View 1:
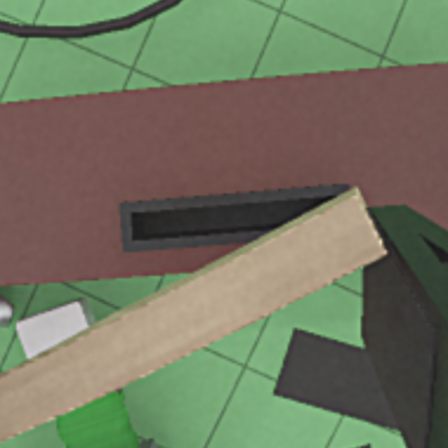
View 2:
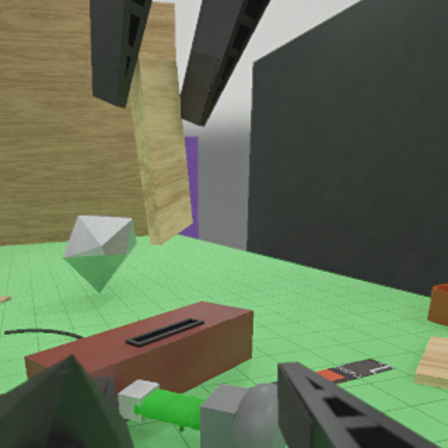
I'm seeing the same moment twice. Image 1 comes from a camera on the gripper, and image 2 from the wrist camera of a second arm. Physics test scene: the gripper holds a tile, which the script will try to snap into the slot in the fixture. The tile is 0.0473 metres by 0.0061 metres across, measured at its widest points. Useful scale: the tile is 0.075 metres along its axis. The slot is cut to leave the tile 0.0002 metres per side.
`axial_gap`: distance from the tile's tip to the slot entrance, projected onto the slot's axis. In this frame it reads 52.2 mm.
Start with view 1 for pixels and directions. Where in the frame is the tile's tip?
x=241, y=267
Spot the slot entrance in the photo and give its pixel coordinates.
x=236, y=218
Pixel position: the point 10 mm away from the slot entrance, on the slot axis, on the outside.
x=236, y=220
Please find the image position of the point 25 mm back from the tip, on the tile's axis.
x=220, y=283
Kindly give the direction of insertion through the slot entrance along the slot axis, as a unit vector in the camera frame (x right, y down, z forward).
[0.16, 0.00, 0.99]
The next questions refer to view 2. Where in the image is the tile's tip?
x=173, y=233
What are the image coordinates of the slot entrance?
x=166, y=329
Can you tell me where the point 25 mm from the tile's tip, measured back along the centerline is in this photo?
x=167, y=180
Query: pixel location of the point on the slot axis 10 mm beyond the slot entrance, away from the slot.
x=166, y=312
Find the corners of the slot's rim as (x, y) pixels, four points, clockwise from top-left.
x=131, y=339, x=190, y=319, x=198, y=321, x=139, y=342
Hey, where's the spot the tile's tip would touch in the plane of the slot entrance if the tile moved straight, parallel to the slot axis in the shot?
x=175, y=332
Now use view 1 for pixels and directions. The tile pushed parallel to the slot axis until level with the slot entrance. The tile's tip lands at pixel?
x=239, y=247
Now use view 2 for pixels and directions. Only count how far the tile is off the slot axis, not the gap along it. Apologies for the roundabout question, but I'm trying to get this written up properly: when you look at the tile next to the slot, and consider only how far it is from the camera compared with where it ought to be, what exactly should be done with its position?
Move it farther from the camera
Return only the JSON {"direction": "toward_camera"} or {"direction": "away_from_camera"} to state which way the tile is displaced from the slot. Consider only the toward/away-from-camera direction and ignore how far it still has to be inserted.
{"direction": "toward_camera"}
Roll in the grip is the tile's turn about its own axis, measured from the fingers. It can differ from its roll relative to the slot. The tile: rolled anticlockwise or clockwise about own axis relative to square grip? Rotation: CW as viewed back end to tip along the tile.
Anticlockwise
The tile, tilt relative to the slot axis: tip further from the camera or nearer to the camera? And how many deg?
5 degrees further
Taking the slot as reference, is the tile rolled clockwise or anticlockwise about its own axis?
Anticlockwise
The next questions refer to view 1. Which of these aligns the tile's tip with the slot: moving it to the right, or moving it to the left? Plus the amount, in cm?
0.1 cm left
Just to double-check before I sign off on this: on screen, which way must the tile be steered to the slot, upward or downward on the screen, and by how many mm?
Upward, 7 mm
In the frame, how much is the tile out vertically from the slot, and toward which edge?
7 mm, toward the bottom edge
